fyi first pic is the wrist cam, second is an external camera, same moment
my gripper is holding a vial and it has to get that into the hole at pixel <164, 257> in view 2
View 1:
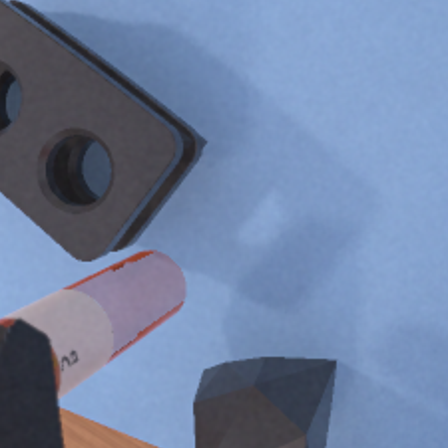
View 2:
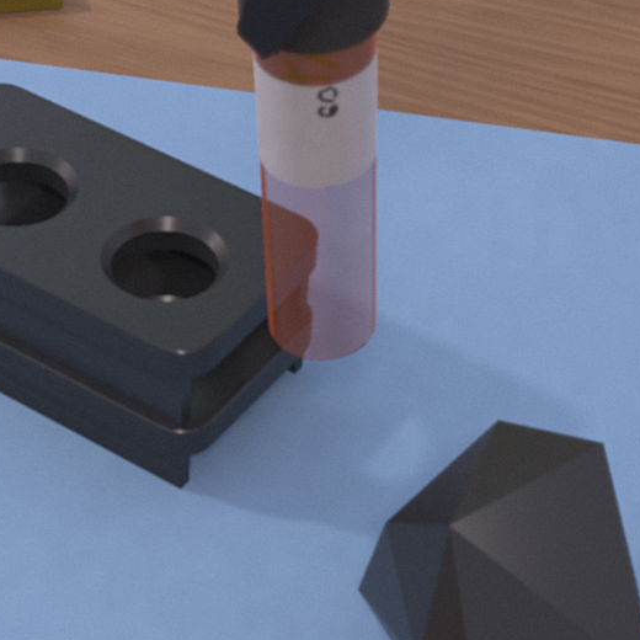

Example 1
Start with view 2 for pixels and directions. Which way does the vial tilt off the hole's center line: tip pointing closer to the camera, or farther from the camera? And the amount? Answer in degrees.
4 deg farther
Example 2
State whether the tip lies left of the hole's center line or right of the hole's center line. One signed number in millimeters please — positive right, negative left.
30.0
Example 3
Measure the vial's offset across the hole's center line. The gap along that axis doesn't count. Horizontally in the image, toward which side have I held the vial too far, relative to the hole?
The right.
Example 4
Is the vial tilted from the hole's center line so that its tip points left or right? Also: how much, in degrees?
4 deg right
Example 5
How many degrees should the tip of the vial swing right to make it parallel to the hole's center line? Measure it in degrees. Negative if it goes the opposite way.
-4
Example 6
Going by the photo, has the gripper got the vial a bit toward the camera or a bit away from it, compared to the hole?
A bit toward the camera, 27.5 mm.
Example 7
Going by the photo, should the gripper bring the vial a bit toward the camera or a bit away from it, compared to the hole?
A bit away from the camera, 27.5 mm.
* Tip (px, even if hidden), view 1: [154, 284]
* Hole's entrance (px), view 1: [74, 171]
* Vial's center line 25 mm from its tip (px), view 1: [111, 310]
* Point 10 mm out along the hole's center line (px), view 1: [58, 172]
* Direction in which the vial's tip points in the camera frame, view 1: [0.49, -0.28, 0.83]
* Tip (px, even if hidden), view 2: [322, 324]
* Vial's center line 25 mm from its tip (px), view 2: [319, 224]
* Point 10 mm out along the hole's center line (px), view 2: [165, 218]
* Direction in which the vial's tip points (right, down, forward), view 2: [0.06, 0.65, 0.75]
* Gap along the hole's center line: 9.3 mm
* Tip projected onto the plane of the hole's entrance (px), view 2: [319, 361]
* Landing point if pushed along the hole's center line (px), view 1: [165, 278]
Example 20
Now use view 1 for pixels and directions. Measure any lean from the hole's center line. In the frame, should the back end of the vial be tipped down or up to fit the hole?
up
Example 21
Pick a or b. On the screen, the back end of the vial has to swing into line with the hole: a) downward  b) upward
b
